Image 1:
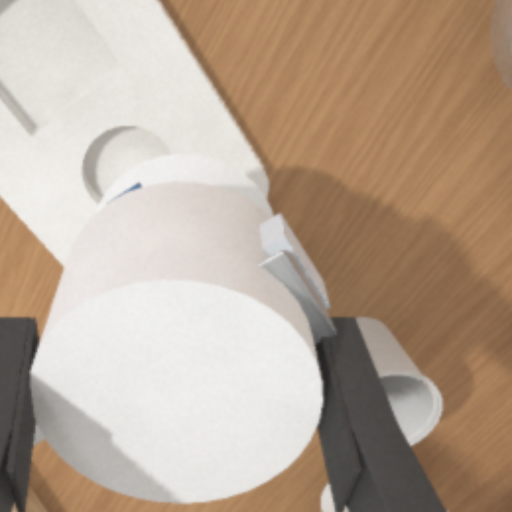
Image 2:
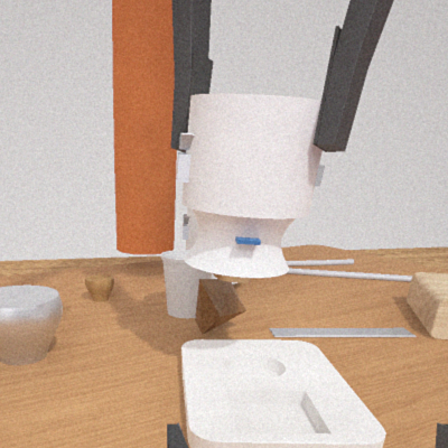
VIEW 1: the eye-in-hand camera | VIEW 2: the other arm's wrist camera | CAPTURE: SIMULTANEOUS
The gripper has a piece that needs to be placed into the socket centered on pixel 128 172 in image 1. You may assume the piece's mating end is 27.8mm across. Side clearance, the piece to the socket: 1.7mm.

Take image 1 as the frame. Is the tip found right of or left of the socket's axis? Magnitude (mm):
right, 16 mm
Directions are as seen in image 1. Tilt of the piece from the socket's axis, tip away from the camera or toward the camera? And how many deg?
0°
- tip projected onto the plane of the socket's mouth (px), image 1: [176, 171]
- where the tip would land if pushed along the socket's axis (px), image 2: [226, 358]
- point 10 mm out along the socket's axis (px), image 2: [256, 348]
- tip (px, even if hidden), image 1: [183, 232]
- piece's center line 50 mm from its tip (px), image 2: [250, 166]
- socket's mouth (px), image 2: [254, 365]
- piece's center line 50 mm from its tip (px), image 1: [177, 333]
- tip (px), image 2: [233, 277]
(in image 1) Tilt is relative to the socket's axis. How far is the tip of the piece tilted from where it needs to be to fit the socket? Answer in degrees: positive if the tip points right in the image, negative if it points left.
+5°
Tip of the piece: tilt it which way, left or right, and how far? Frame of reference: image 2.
4° to the right
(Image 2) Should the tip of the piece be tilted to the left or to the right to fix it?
The tip should be tilted to the right.
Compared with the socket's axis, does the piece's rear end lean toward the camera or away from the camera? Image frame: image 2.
toward
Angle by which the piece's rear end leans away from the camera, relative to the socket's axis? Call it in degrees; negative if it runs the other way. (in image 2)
-2
